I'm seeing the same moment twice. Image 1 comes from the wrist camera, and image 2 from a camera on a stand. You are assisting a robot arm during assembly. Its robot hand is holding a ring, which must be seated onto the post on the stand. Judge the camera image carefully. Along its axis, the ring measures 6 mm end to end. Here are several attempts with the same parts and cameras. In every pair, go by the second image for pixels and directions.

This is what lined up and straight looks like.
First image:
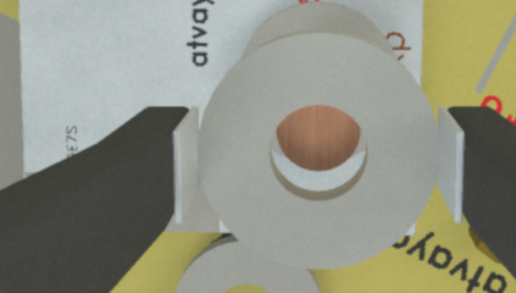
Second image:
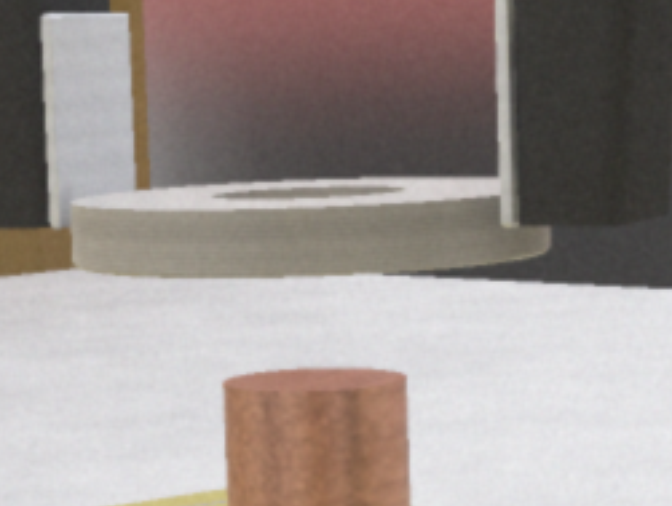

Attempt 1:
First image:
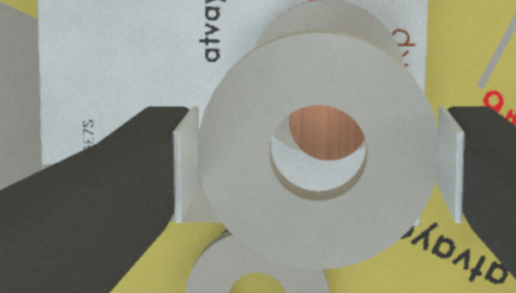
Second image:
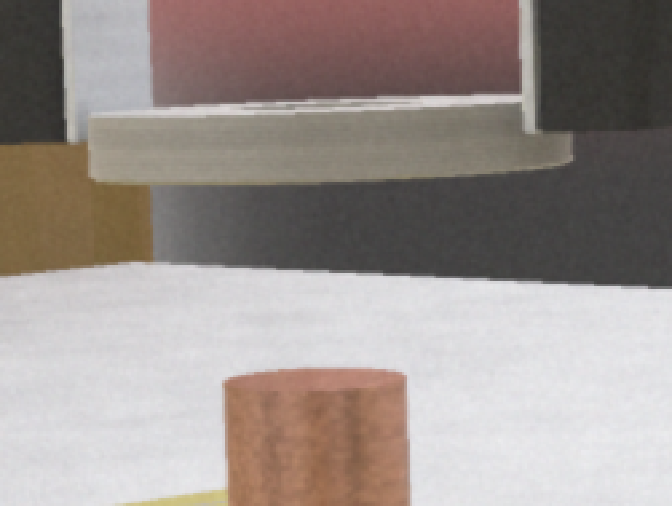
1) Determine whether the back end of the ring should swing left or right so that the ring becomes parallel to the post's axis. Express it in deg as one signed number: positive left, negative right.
0
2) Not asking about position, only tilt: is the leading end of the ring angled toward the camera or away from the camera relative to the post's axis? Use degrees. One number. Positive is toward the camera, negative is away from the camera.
0
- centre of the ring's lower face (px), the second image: (329, 169)
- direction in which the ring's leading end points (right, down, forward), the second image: [0.04, 0.99, 0.10]

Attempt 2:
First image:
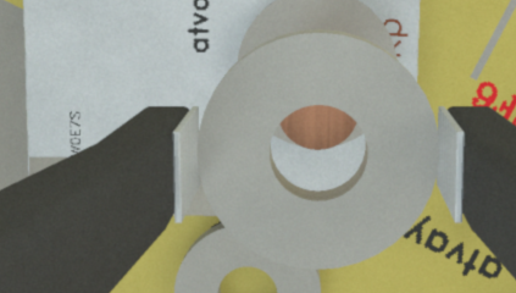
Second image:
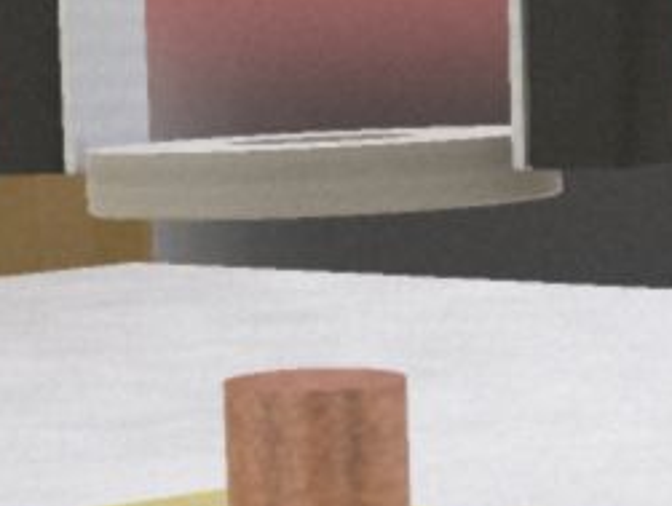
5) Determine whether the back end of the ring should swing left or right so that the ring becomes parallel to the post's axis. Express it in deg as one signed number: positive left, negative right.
-1
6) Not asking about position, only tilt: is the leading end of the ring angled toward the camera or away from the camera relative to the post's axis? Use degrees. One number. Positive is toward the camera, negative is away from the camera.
0
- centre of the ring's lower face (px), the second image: (323, 202)
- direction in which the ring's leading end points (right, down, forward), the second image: [0.05, 0.99, 0.10]

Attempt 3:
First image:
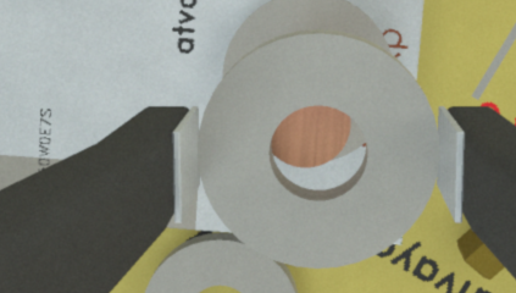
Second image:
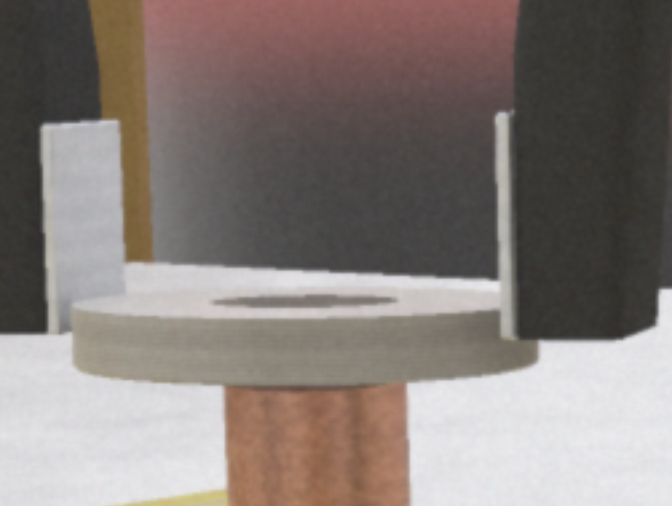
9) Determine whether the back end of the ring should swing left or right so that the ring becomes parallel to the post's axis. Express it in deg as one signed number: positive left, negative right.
+1
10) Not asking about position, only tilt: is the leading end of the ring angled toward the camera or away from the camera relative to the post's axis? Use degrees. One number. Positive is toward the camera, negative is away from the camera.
+2
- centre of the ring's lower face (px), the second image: (304, 363)
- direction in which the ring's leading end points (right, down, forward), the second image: [0.02, 1.00, 0.07]

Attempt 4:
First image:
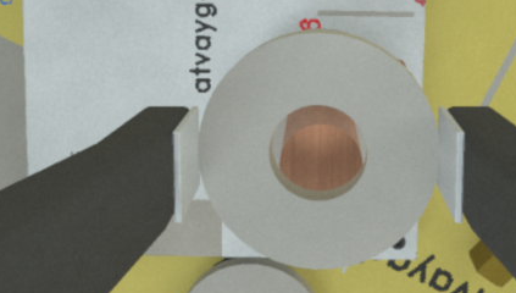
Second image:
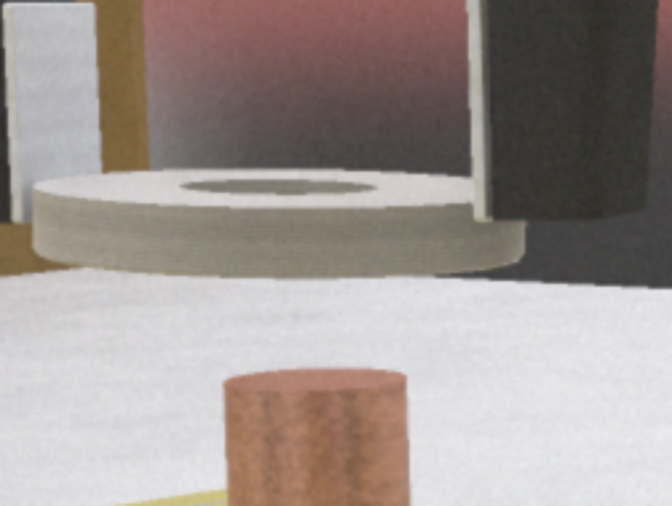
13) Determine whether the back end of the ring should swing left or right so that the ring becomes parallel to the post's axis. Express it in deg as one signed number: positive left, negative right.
+3
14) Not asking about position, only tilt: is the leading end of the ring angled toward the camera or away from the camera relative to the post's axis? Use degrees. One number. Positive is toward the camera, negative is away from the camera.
-1
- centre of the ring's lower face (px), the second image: (277, 252)
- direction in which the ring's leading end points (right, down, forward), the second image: [-0.01, 0.99, 0.13]
